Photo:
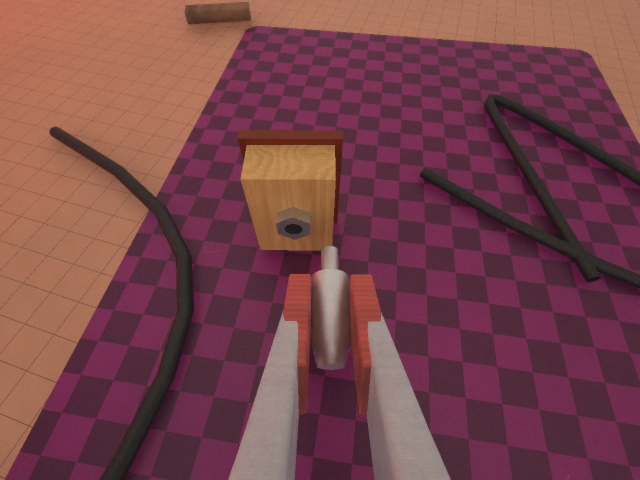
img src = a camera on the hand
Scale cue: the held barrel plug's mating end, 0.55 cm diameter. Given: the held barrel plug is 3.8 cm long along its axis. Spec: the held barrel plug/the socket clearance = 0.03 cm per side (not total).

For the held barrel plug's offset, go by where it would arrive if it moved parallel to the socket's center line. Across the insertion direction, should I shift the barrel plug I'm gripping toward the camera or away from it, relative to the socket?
I should shift it toward the camera.
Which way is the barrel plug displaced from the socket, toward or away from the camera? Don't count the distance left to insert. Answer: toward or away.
away
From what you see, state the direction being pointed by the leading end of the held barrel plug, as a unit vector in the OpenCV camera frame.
[0.01, -0.84, 0.55]
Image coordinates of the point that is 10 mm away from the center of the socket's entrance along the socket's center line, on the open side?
(292, 254)
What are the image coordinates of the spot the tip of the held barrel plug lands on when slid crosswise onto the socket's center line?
(292, 242)
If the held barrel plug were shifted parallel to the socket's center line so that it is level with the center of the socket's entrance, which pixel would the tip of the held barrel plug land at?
(329, 235)
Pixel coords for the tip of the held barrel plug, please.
(329, 248)
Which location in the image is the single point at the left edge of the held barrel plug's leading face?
(324, 248)
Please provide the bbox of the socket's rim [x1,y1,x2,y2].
[284, 223, 302, 234]
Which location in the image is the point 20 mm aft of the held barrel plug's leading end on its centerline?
(330, 304)
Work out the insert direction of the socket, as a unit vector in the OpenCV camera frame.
[0.01, -0.84, 0.55]
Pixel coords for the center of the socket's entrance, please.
(293, 229)
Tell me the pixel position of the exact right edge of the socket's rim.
(302, 229)
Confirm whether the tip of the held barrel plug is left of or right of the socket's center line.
right
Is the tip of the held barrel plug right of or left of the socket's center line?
right
